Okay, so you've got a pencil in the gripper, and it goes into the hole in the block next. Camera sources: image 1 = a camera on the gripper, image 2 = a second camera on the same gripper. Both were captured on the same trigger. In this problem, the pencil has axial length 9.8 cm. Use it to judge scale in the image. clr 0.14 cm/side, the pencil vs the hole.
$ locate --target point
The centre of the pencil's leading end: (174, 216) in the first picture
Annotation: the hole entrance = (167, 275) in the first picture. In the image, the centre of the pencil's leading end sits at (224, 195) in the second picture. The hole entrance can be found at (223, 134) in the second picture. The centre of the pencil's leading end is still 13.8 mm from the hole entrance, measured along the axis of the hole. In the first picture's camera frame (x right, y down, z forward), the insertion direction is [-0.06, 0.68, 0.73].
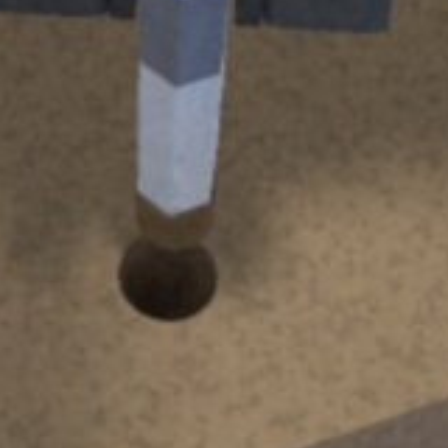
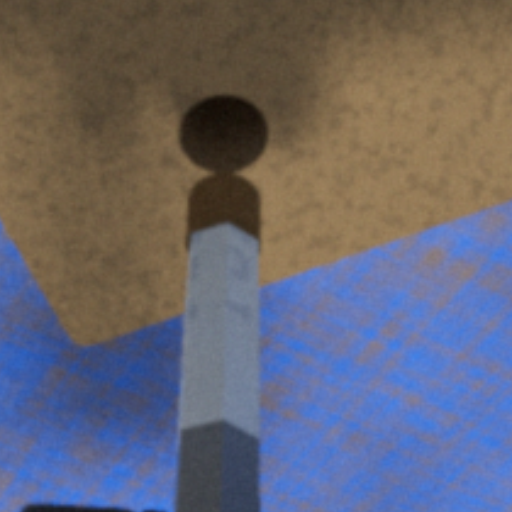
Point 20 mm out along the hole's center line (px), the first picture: (180, 179)
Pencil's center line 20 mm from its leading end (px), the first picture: (178, 133)
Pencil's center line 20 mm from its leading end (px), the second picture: (221, 316)
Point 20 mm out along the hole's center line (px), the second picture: (228, 219)
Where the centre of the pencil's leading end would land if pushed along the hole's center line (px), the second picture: (221, 139)
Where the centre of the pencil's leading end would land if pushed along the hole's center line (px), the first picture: (165, 281)
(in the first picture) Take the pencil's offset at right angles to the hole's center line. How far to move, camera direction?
1 mm away from the camera.
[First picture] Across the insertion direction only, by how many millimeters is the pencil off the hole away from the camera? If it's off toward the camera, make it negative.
-1 mm
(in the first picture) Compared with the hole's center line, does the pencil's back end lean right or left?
Left
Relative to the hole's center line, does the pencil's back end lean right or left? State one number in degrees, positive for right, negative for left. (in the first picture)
-2
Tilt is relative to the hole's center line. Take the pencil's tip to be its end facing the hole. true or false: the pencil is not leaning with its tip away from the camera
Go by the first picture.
false
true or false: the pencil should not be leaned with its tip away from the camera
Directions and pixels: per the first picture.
true
